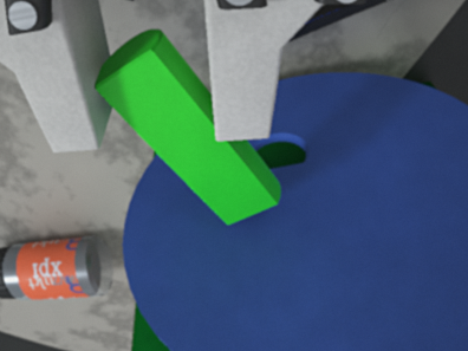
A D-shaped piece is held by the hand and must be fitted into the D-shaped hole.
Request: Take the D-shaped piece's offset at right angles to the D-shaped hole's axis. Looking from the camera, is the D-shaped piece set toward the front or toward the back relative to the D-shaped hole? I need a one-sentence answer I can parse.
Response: It is set toward the front.
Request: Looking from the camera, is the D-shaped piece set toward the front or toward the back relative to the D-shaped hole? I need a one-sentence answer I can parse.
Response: It is set toward the front.
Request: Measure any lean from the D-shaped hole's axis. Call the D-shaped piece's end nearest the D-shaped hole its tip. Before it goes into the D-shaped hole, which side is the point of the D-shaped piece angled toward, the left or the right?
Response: It's angled toward the right.
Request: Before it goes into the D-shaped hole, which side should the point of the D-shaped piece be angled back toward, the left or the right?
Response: It should be angled back toward the left.
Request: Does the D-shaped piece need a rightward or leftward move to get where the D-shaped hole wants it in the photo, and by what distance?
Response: Rightward, 9.0 mm
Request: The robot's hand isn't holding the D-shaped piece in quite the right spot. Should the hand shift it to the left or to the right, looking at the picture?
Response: It should shift it to the right.
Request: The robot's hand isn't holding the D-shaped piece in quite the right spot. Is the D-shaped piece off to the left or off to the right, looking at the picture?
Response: It's off to the left.
